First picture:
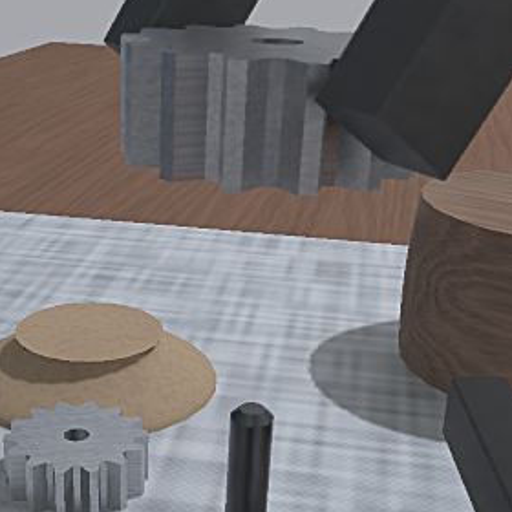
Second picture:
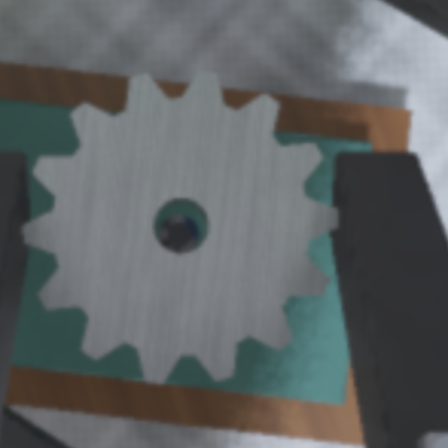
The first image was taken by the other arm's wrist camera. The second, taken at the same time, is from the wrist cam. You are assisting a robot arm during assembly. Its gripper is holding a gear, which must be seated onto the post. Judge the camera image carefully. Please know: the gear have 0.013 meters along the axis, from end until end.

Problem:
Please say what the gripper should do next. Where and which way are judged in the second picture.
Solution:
It's lined up and straight, so guide it straight on.
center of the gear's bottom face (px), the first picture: x=268, y=156
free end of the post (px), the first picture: x=252, y=408
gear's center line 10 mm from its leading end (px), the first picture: x=274, y=72
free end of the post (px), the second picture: x=179, y=234
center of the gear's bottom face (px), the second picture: x=180, y=228
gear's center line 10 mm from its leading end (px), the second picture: x=180, y=226
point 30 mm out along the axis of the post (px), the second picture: x=179, y=229
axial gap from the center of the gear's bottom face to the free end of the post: 35.2 mm
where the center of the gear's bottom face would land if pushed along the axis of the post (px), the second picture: x=179, y=235
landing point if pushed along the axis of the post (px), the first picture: x=252, y=407
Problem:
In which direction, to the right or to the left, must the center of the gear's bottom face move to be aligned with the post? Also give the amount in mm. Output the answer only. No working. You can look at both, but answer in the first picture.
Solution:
0.0 mm
